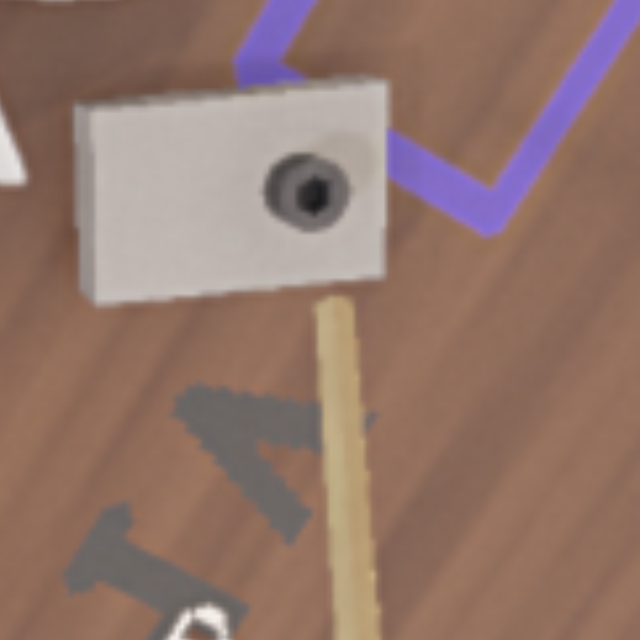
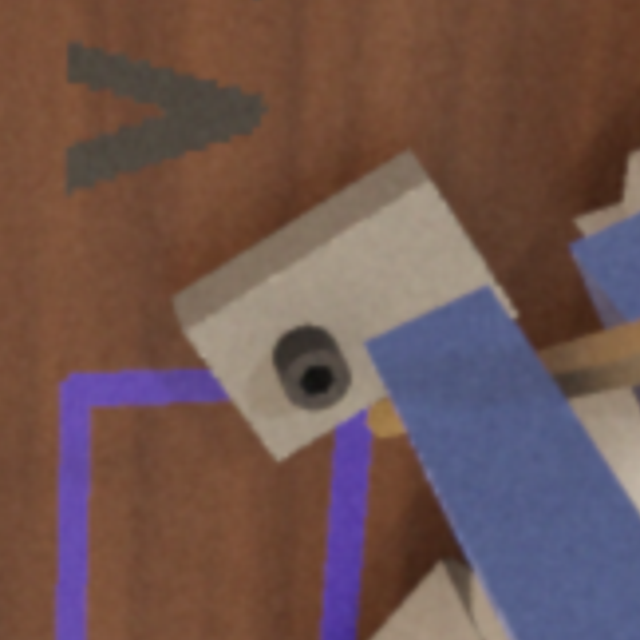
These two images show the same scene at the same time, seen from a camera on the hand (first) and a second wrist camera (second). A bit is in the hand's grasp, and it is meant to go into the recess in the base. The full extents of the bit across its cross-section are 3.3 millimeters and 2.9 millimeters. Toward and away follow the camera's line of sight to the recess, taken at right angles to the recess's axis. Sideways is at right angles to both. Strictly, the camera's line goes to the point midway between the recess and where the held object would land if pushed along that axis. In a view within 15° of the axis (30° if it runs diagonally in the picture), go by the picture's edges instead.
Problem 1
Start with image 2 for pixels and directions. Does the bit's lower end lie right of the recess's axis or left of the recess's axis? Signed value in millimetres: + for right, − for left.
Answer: 3.8

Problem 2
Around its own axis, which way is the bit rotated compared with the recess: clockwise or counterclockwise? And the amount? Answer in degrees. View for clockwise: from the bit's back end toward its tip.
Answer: Hard to tell from this view: somewhere between 1° clockwise and 30° counterclockwise. I'd look again from closer, or from another side.

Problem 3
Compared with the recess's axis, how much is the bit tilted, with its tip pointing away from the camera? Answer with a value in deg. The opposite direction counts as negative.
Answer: 33

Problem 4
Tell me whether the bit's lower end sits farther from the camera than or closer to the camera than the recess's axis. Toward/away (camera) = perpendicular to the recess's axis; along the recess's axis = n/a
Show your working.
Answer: Image 2: tip at (383, 418), recess at (317, 381)
Image 1: tip at (334, 308), recess at (315, 195)
Let g be the gap along the axis, d the offset away from image 2's camera, and s the offset to the right in image 2
s ≈ 3.8 mm
In image 2 it looks 5.0 mm out along the axis: 0.55 g + 0.84 d - 0.01 s = 5.0
In image 1 it looks 7.4 mm across the axis (down is positive): -0.95 d + 0.33 s = 7.4
Solving: g = 19.0 mm, d = -6.5 mm
Final answer: Closer
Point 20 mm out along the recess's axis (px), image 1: (397, 230)
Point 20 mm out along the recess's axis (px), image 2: (372, 501)
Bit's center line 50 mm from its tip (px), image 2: (514, 384)
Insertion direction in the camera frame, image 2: [-0.07, -0.35, 0.93]
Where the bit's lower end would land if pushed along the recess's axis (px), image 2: (328, 309)
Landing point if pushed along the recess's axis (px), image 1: (263, 266)
